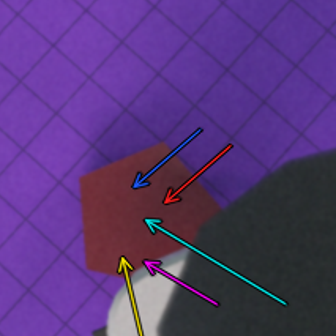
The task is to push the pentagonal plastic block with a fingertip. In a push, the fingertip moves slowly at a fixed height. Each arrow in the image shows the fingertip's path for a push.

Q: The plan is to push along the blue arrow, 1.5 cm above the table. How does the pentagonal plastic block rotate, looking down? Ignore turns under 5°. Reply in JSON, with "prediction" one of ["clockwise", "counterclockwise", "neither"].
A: {"prediction": "counterclockwise"}
